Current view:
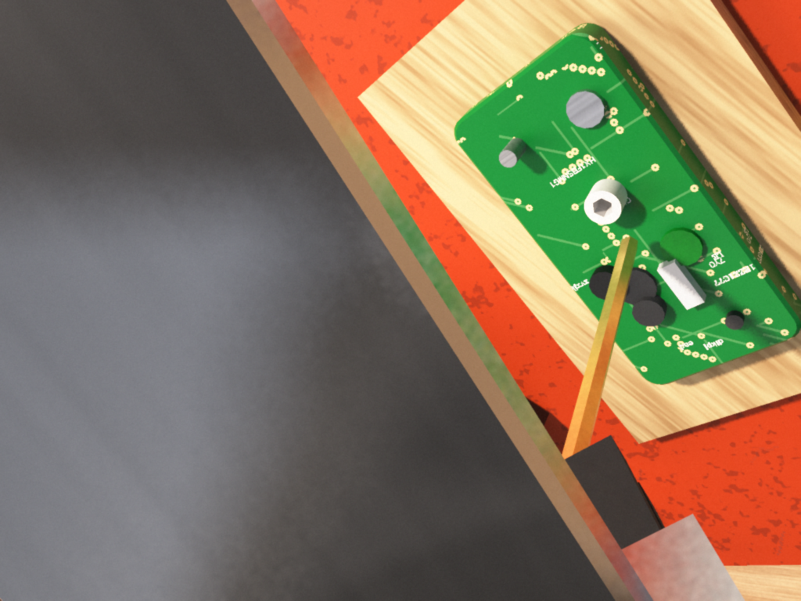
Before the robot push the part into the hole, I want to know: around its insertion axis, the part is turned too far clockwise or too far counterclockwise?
Too far clockwise

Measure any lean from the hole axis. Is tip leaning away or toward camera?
away

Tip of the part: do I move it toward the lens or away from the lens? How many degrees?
Toward the lens, 3°

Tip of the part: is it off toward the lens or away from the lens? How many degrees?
Away from the lens, 3°

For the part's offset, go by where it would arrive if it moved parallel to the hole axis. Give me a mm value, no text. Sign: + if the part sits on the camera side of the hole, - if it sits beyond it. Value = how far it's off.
-4.1

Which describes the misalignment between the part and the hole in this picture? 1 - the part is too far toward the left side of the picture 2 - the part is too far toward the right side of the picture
2

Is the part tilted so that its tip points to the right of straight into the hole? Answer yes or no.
no
